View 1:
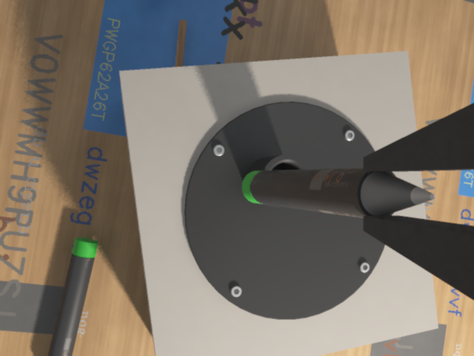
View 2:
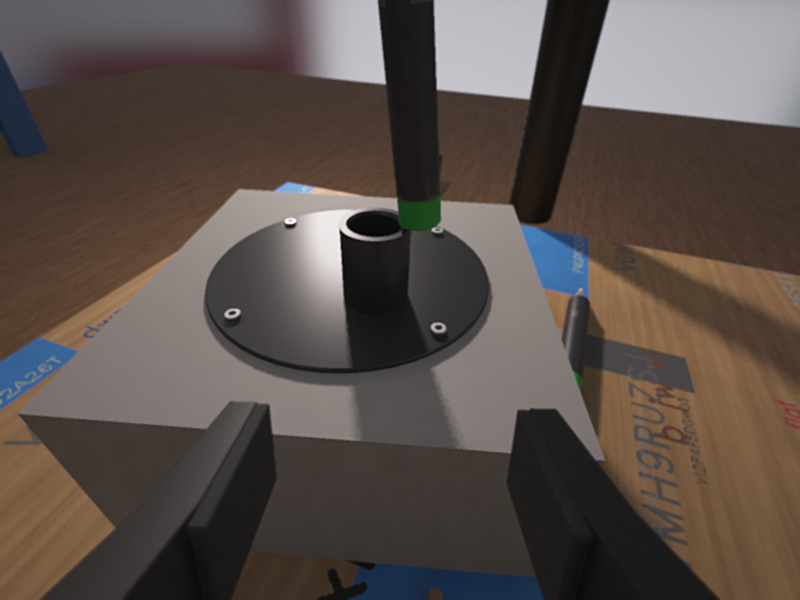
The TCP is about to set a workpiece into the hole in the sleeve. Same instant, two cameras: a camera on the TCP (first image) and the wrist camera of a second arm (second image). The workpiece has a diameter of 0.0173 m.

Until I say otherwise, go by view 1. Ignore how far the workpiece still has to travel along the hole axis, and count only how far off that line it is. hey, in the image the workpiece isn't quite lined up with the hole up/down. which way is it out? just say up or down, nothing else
down

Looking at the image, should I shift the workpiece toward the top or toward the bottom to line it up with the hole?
Shift it toward the top of the image.

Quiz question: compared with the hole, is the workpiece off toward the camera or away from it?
Toward it

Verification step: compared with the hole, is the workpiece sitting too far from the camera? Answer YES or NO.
NO

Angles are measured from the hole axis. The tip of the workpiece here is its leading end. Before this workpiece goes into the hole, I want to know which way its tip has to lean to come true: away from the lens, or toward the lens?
Away from the lens

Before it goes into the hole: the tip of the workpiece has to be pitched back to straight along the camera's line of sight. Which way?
Away from the lens

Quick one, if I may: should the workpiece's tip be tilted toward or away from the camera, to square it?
Away
